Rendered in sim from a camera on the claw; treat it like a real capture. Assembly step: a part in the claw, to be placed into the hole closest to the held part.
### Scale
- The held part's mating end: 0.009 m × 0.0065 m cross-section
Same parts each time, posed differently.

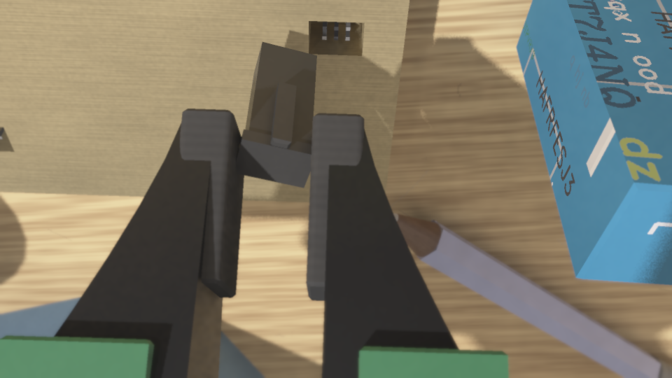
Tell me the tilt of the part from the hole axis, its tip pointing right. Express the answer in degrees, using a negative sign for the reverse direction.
0.0
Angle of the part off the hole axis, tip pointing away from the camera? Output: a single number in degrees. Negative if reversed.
0.0
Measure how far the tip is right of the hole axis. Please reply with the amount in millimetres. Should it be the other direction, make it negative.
-8.1
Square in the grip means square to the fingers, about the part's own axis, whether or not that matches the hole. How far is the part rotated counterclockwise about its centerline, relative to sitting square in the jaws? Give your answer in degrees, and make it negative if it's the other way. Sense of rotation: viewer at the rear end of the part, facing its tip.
-14.9
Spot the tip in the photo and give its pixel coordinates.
(285, 63)
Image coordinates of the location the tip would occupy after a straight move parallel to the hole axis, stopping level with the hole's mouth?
(288, 37)
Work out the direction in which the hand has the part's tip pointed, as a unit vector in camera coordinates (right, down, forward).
[0.02, -0.74, 0.67]
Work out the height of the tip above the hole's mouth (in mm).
6.9 mm

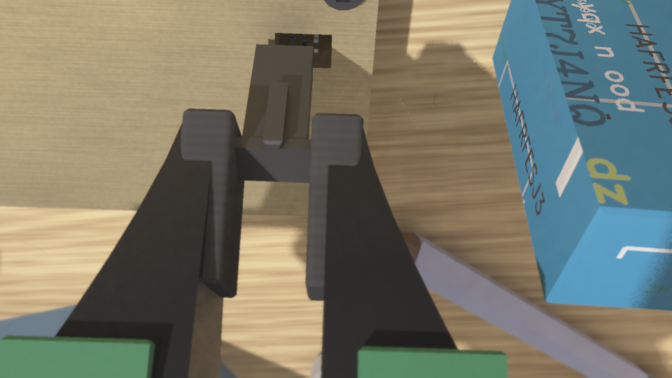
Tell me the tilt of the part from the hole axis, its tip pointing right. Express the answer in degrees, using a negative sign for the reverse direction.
0.1
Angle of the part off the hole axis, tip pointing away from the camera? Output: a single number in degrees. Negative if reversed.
-2.2
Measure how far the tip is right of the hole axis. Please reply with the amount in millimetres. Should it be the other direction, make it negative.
-2.8
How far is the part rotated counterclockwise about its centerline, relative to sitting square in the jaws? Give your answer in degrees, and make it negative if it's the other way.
0.0
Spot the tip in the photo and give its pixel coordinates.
(285, 60)
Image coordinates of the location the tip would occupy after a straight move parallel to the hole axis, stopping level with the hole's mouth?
(286, 50)
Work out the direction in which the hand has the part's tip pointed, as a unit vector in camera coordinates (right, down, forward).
[0.02, -0.77, 0.64]
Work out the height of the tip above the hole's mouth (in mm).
2.6 mm

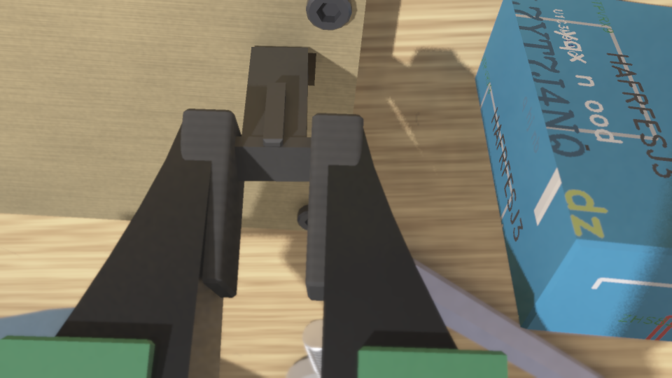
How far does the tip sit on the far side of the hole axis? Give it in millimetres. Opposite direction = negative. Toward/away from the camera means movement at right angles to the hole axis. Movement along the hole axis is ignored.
-1.2
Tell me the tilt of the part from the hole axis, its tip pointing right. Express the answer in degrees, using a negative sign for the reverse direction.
-1.9
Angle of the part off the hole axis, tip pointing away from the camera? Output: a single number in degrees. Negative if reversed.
-0.2
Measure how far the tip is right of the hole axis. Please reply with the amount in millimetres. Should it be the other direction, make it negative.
-1.2
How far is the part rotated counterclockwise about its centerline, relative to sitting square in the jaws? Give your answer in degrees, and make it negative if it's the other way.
0.0
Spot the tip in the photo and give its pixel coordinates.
(280, 62)
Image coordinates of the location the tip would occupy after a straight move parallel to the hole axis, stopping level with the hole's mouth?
(280, 61)
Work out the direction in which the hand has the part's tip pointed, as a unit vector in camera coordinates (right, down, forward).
[-0.01, -0.75, 0.66]
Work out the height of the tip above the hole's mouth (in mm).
0.3 mm

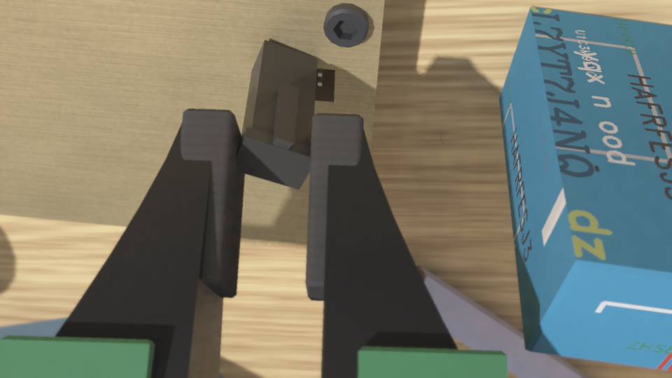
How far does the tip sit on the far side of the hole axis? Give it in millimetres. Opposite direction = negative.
-3.5
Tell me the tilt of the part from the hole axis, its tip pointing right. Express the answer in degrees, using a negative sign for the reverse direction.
-4.8
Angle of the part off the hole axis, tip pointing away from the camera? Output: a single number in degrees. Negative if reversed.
-0.7
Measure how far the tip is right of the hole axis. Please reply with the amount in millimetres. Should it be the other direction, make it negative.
-4.4
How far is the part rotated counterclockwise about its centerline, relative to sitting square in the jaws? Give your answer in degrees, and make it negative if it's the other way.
-21.5
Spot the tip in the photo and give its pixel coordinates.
(284, 63)
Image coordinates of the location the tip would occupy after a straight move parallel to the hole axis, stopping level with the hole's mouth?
(285, 61)
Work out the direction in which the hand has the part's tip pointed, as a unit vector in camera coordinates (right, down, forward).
[0.02, -0.74, 0.67]
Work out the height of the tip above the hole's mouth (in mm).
0.5 mm
